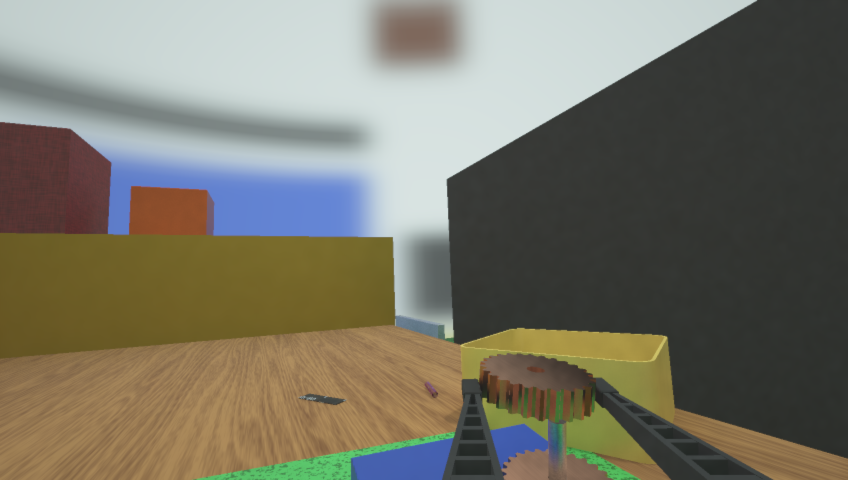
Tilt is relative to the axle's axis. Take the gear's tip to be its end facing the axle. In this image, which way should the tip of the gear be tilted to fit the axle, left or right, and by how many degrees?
Right, 3 degrees
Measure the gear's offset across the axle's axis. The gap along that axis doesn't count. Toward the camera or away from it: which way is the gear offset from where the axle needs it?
Toward
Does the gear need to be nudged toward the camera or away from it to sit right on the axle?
Away from it
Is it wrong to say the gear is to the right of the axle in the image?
Yes
